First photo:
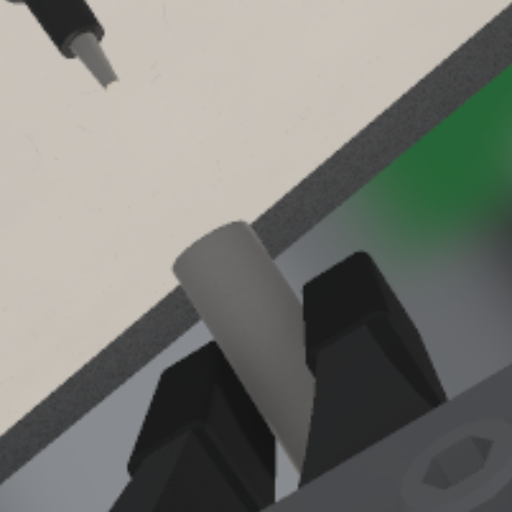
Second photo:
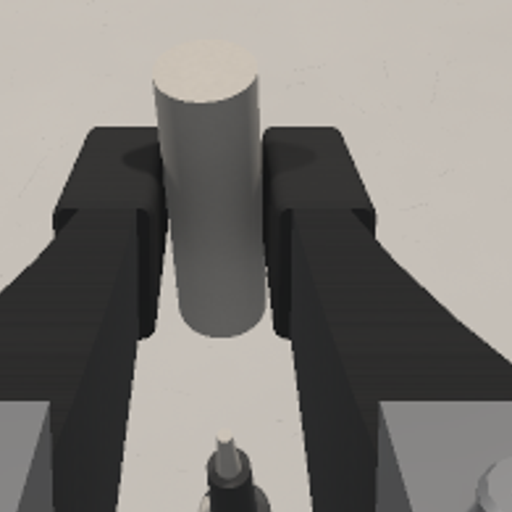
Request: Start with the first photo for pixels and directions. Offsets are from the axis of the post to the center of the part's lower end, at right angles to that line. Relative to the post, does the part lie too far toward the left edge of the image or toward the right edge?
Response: It lies too far toward the left edge.
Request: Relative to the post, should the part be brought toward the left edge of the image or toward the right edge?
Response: It should be brought toward the right edge.
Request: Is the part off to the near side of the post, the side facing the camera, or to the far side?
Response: far
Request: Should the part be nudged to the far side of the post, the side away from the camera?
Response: No
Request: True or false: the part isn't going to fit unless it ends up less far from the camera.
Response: True
